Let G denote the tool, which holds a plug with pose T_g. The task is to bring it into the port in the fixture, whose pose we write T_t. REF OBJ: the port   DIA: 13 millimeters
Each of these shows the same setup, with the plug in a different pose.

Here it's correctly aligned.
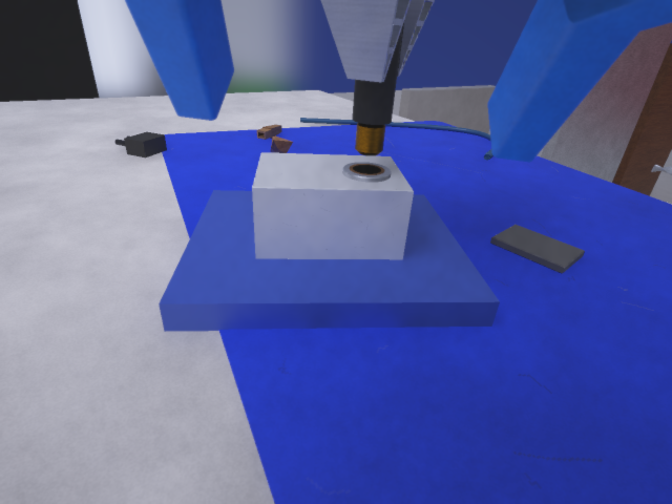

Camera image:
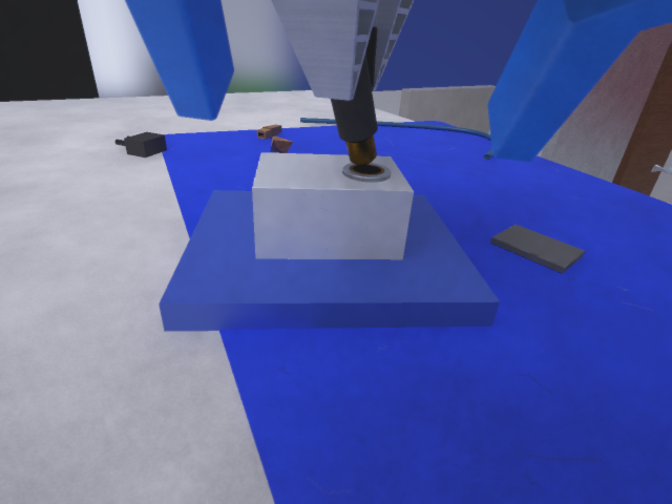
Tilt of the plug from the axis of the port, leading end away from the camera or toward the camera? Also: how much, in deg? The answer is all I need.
Away, 15°
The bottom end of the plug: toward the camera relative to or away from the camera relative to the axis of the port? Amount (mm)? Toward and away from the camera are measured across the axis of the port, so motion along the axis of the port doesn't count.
Away, 1 mm
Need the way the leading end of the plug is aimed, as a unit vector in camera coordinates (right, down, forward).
[0.22, 0.71, 0.67]

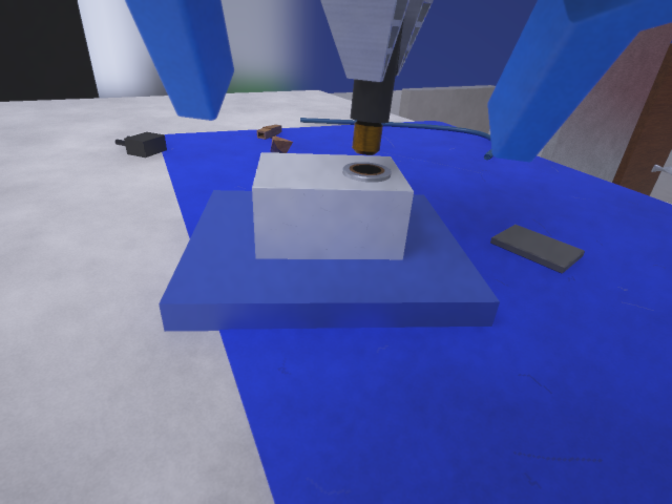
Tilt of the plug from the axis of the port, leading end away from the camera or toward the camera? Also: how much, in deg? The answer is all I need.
Toward, 5°
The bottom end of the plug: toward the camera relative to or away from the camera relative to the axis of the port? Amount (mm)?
0 mm
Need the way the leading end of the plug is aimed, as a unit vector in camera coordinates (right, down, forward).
[-0.09, 0.90, 0.42]

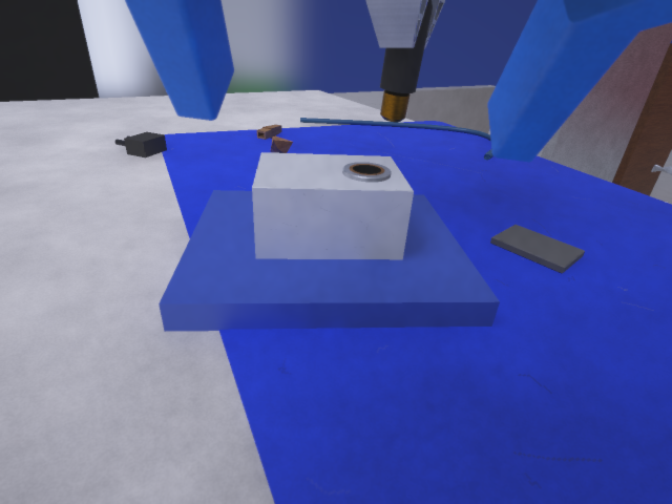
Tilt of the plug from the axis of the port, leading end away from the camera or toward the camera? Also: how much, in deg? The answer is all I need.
Away, 4°
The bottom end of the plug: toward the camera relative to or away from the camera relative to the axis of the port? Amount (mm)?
Away, 26 mm
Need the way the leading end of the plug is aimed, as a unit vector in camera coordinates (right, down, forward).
[-0.10, 0.82, 0.56]
